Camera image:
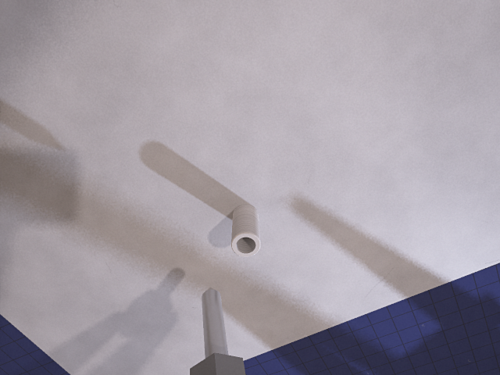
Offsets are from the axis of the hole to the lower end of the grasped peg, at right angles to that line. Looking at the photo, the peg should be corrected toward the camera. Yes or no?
Yes
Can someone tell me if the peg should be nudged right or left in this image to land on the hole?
It should be nudged right.
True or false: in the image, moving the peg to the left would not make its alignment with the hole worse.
False
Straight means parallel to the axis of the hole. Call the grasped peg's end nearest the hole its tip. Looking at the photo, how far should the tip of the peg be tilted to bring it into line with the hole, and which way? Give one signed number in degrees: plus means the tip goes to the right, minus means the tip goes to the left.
9°
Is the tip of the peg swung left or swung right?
It's swung left.
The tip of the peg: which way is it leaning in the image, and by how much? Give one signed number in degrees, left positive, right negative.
9°
